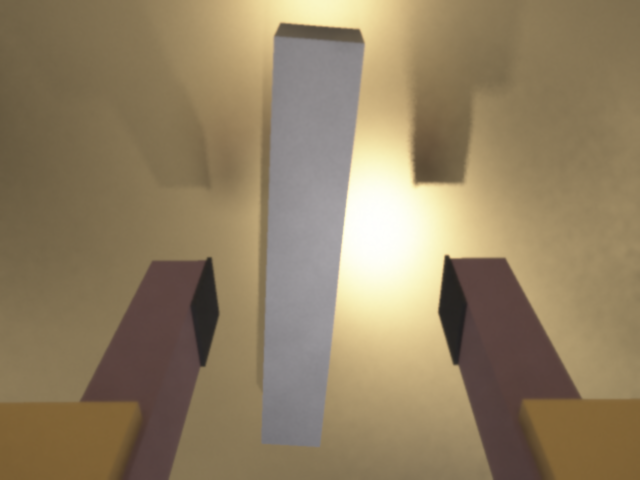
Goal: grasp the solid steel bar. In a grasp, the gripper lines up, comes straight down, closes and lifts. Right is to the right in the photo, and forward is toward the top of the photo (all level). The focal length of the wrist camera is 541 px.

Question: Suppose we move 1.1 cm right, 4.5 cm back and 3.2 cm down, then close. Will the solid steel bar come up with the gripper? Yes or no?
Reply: No

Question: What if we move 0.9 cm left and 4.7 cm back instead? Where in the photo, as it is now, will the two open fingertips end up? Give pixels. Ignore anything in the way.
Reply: (202, 409) and (395, 408)

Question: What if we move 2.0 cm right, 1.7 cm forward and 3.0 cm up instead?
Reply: (281, 303) and (578, 300)

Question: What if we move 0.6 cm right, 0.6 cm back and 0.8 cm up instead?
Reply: (236, 322) and (466, 321)
